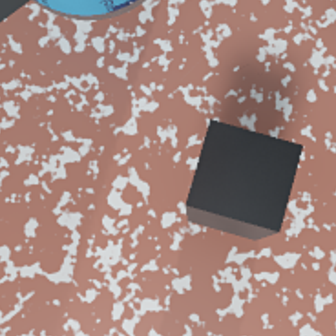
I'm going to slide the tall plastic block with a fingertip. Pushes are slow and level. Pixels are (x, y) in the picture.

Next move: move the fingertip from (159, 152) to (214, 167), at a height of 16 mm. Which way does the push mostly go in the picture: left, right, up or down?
right

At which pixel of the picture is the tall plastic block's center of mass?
(236, 189)

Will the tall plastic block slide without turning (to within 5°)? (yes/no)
no
